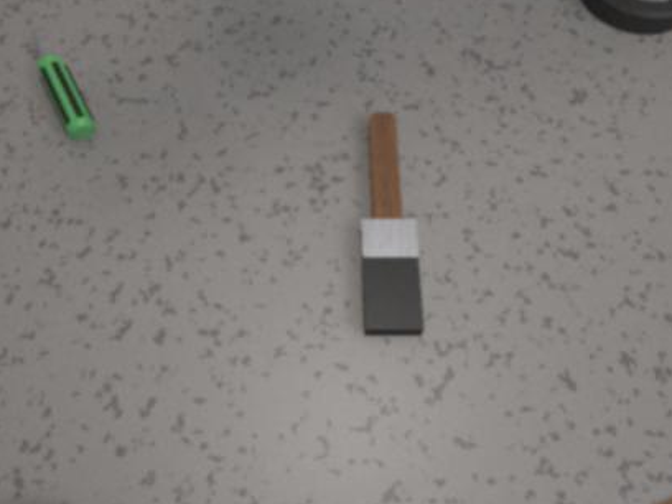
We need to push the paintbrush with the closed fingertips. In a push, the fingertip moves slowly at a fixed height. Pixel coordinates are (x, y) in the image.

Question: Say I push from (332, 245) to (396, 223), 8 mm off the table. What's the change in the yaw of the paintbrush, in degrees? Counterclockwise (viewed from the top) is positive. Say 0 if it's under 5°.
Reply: 0
